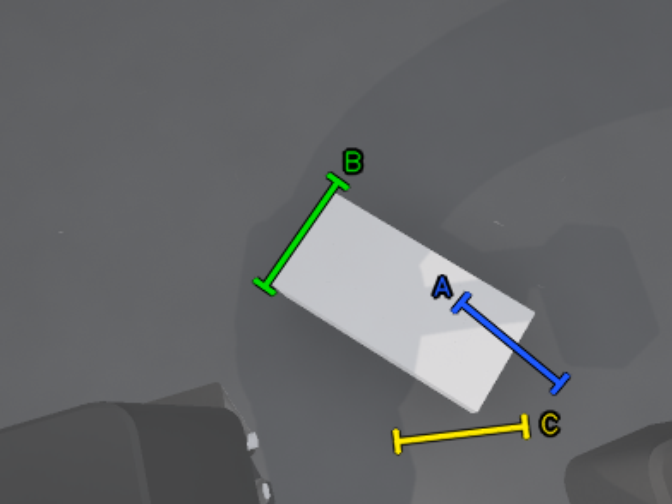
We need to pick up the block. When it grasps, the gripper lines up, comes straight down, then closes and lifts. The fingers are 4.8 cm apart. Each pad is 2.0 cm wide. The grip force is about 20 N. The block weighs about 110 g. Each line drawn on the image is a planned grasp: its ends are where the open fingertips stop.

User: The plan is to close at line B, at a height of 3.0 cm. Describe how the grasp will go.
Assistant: It's held firmly, and lifts cleanly.
